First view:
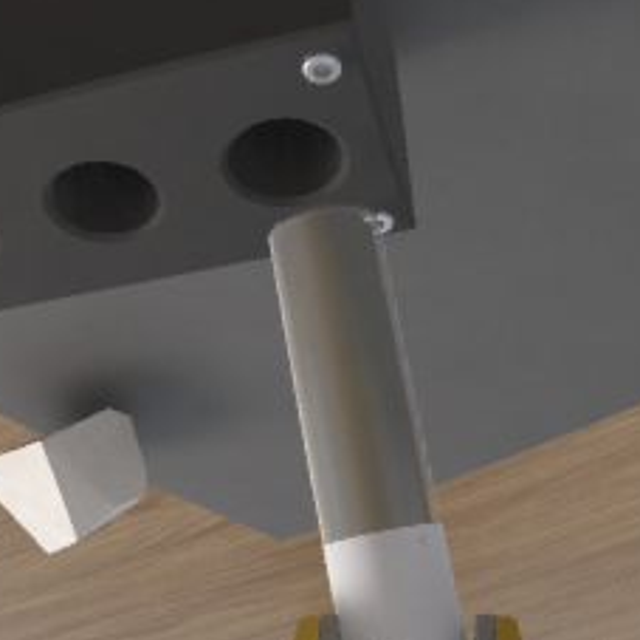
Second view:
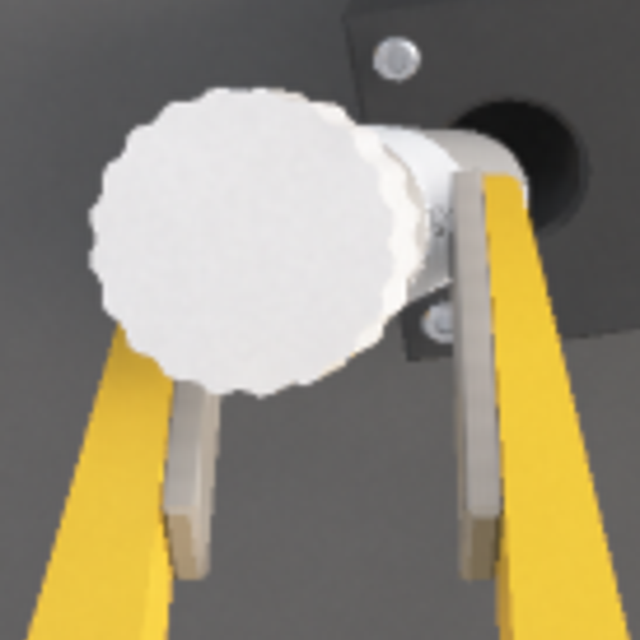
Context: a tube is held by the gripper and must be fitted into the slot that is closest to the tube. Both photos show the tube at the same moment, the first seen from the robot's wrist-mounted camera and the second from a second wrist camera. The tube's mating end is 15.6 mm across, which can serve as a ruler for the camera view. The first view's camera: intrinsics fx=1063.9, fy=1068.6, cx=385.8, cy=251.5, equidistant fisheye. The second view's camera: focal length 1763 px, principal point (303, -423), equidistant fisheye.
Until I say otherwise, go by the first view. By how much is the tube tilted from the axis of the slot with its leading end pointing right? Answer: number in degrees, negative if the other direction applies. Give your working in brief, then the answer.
Leading end at (322, 223)
50 mm back along its center line: (392, 583)
If it were straight, that would be at (342, 564)
The difference has a component of 54.1 px right
At about 8.24 px/mm, that's 54.1 / 8.24 = 6.6 mm
Its tail end leans asin(6.6 / 50) = 8° that way, so its leading end points left
=> -8
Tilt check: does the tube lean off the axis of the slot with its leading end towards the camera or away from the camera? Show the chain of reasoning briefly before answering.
If it were straight, the tube would be seen about 51° from end-on
It's seen about 69° from end-on
Its tail end leans 69 - 51 = 18° away from the camera, so its leading end points towards the camera
=> towards
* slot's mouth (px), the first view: (285, 164)
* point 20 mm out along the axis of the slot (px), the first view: (287, 274)
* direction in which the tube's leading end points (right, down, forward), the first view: [-0.19, -0.93, 0.33]
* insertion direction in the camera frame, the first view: [-0.08, -0.79, 0.61]
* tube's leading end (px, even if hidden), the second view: (458, 200)
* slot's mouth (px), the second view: (507, 172)
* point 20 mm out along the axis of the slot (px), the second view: (503, 234)
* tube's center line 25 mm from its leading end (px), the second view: (419, 208)
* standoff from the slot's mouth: 11.3 mm
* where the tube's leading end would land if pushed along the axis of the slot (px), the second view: (463, 167)
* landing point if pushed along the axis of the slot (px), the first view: (319, 164)
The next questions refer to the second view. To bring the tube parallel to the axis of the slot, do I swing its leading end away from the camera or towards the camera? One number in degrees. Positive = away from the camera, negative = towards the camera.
-18
